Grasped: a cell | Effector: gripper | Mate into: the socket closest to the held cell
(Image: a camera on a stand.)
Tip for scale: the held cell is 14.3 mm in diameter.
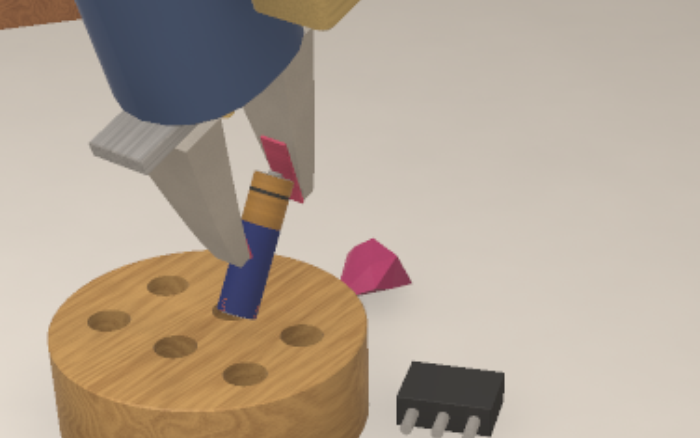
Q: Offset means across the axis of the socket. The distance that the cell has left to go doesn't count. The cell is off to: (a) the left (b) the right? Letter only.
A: a
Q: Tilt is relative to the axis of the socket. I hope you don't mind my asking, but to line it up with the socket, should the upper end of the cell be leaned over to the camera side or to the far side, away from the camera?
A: Camera side
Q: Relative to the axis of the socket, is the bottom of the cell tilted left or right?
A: left
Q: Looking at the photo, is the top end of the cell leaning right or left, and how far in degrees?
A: Right, 19°
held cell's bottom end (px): (236,314)
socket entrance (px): (245,374)
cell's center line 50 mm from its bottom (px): (274,175)
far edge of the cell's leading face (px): (233,311)
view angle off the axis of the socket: 58°
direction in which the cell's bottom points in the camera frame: [-0.28, 0.95, 0.14]
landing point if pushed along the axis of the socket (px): (240,375)
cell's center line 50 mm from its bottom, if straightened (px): (227,184)
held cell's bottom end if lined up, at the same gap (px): (241,313)
